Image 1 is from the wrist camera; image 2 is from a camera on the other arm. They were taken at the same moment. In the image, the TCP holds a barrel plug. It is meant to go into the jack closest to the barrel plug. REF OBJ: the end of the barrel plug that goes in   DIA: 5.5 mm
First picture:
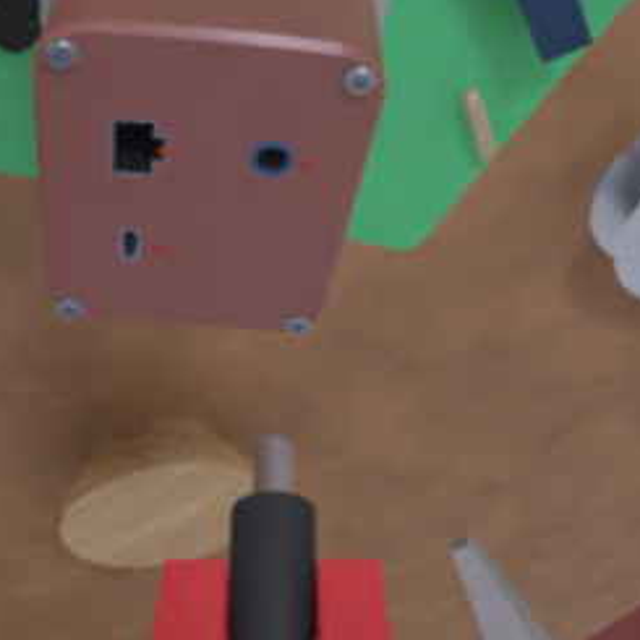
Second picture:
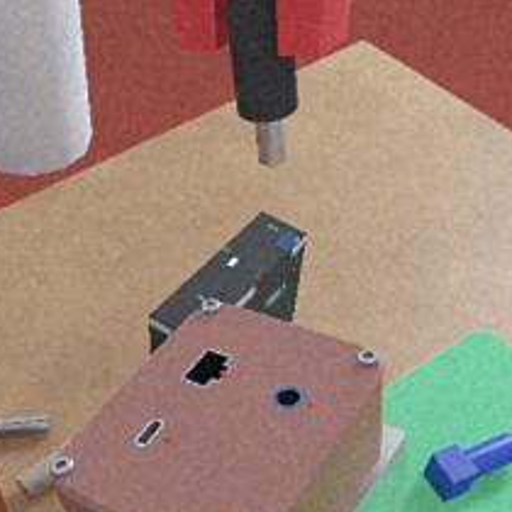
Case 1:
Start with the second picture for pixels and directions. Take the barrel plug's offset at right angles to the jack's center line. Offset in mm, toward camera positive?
-1.9 mm

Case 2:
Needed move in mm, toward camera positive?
1.9 mm

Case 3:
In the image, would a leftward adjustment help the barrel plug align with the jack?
Yes

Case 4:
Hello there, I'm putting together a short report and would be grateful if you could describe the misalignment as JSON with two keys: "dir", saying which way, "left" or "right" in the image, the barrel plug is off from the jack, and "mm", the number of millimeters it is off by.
{"dir": "right", "mm": 1.7}
